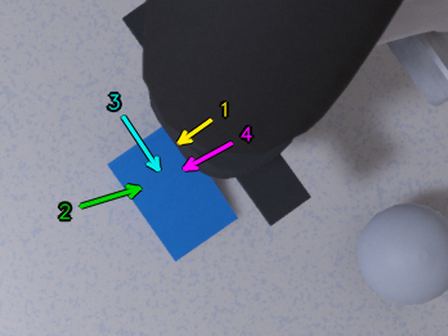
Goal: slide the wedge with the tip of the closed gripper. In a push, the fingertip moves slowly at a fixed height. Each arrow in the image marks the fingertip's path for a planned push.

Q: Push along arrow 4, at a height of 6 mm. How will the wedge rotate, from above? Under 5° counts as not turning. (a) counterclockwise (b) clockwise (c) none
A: c
